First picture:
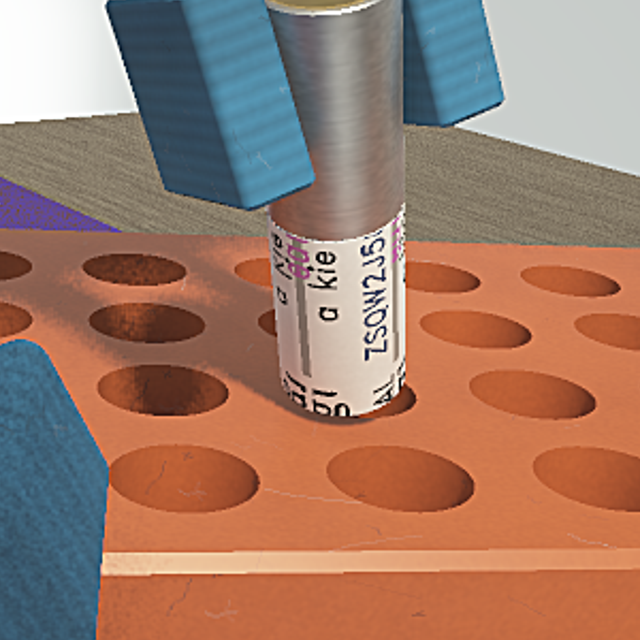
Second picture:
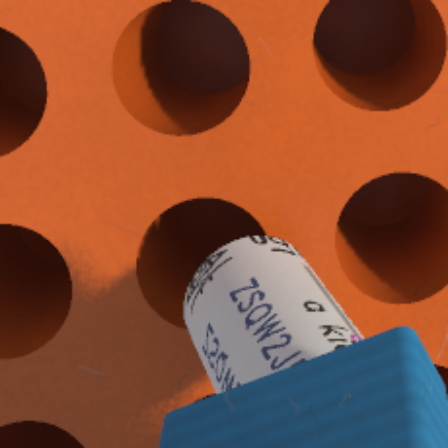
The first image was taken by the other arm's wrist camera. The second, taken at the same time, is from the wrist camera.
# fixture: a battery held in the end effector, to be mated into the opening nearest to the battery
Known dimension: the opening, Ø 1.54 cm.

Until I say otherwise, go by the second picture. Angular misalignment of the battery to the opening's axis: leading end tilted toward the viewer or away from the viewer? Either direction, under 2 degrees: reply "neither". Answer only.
toward

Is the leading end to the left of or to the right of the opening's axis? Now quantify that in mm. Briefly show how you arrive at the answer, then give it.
Leading end at (247, 294), opening at (204, 264)
Gap along the axis ≈ 4.1 mm
Pushed straight in, it lands at (249, 281)
Its miss has a component of 47.3 px to the right
Scale that way ≈ 8.81 px/mm
Offset = 47.3 / 8.81 = 5.4 mm
Answer: right, 5.4 mm

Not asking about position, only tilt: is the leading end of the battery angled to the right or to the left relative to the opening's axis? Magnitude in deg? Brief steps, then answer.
Leading end at (247, 294)
10 mm back along its center line: (277, 345)
If it were straight, that would be at (241, 333)
The difference has a component of 38.5 px to the right
At about 10.07 px/mm, that's 38.5 / 10.07 = 3.8 mm
Its back end leans asin(3.8 / 10) = 22° that way, so its leading end points to the left
Answer: left, 22 degrees

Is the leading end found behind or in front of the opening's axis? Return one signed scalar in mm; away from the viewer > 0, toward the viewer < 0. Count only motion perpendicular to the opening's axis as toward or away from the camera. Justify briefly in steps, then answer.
The second picture: leading end at (247, 294), opening at (204, 264)
The first picture: leading end at (343, 374), opening at (352, 391)
Let g be the gap along the axis, d the offset away from the second picture's camera, and s the offset to the right in the second picture
s ≈ 5.4 mm
In the second picture it looks 1.8 mm out along the axis: 0.34 g + 0.94 d - 0.07 s = 1.8
In the first picture it looks 1.8 mm out along the axis: 0.93 g + 0.03 d - 0.38 s = 1.8
Solving: g = 4.1 mm, d = 0.8 mm
Answer: 0.8
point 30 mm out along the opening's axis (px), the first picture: (379, 144)
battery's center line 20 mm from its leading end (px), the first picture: (336, 235)
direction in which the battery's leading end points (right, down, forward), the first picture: [0.08, 0.75, 0.65]
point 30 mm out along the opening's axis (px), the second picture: (165, 393)
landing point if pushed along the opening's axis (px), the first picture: (339, 407)

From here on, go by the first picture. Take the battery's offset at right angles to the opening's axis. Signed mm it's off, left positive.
1.2 mm
